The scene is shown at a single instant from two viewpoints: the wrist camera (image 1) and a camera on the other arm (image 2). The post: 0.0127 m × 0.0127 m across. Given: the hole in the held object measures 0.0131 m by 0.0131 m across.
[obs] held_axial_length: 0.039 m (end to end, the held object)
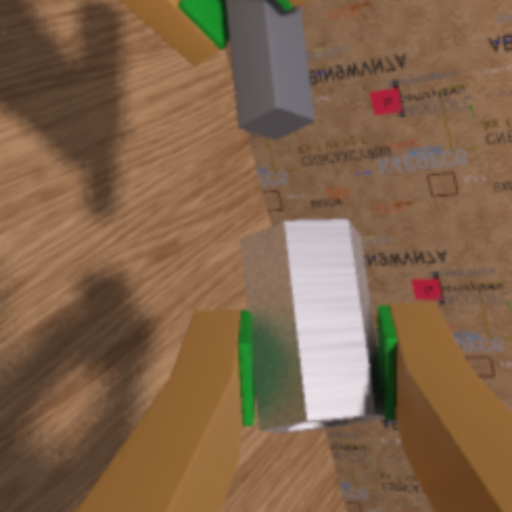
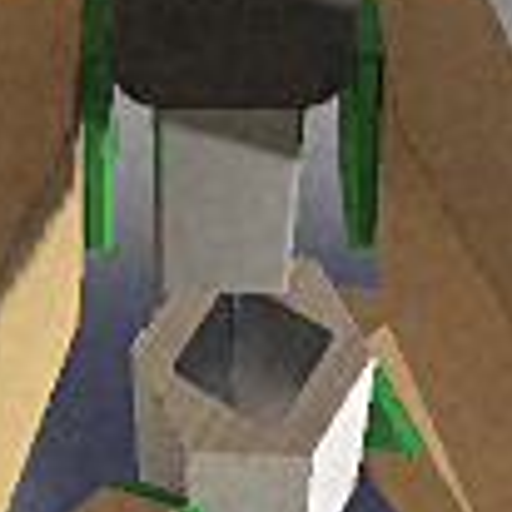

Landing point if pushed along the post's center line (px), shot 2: (260, 237)

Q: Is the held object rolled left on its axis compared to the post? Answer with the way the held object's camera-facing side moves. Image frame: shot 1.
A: Yes
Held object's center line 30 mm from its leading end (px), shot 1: (319, 379)
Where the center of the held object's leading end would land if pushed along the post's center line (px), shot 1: (287, 117)
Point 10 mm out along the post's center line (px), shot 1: (281, 166)

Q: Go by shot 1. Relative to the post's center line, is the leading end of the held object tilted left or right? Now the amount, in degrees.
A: 0°
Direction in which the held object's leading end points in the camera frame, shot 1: [-0.12, -0.94, 0.31]
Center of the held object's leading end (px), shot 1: (301, 236)
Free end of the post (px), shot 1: (276, 124)
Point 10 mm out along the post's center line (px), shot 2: (220, 277)
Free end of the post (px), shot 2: (221, 232)

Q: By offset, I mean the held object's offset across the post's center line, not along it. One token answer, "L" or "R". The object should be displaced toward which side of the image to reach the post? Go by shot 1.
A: L

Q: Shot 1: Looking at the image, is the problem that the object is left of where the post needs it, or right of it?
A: It's right of it.
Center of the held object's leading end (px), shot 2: (253, 352)

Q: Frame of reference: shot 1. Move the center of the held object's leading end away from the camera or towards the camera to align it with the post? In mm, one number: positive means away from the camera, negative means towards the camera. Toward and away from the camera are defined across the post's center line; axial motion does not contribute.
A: 2.8
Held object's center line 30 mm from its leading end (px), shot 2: (248, 456)
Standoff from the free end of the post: 27.3 mm
